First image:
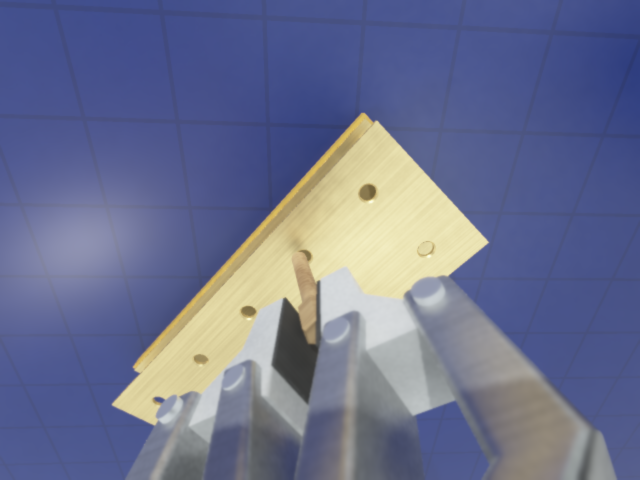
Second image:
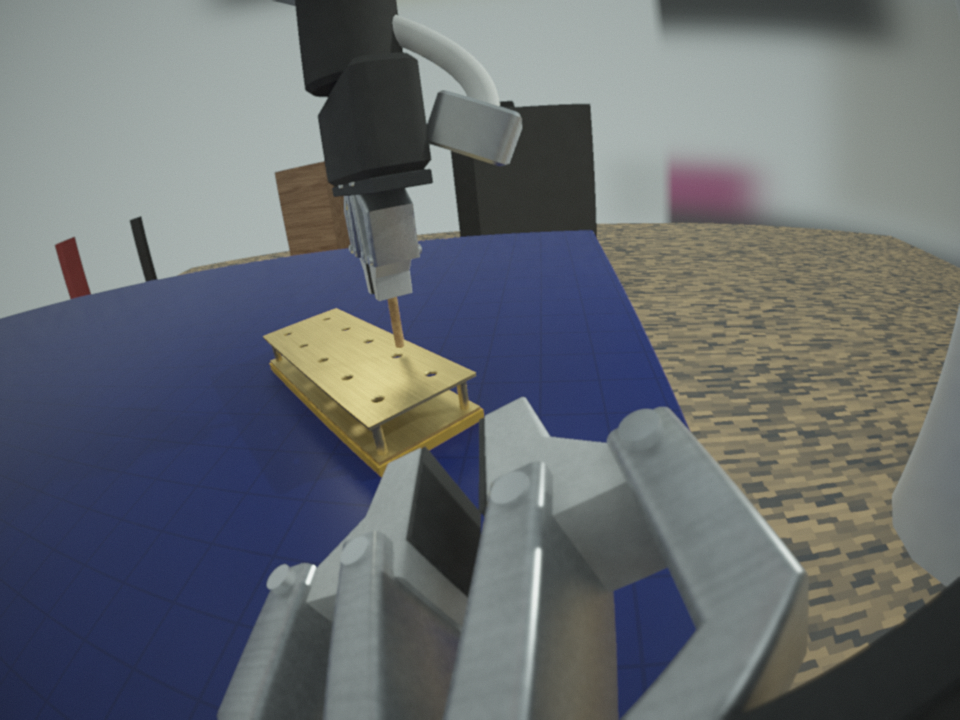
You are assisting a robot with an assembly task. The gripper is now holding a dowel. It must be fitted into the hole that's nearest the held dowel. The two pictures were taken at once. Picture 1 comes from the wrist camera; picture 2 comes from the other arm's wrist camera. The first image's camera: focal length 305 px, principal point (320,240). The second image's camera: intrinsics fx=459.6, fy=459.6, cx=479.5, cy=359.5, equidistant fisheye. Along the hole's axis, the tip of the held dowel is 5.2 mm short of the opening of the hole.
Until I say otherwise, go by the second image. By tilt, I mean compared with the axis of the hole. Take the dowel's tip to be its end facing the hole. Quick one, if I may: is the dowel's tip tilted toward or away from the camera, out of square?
Away
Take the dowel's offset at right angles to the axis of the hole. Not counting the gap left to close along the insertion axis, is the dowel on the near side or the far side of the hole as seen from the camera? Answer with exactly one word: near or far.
far
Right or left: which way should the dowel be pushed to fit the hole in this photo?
It should be pushed to the left.
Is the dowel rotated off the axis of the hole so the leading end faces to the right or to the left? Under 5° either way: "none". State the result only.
none
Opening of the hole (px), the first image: (303,257)
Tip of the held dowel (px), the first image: (298,258)
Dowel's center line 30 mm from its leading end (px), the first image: (313,305)
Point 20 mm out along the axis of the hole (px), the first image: (303,287)
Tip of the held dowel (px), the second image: (399,345)
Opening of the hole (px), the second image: (396,355)
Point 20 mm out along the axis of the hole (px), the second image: (390,322)
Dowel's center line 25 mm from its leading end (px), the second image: (393,305)
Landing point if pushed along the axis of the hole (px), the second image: (401,354)
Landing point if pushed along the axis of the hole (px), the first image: (299,251)
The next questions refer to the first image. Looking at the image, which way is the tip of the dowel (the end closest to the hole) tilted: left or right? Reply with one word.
left
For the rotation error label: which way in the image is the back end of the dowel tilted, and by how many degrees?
Right, 8°
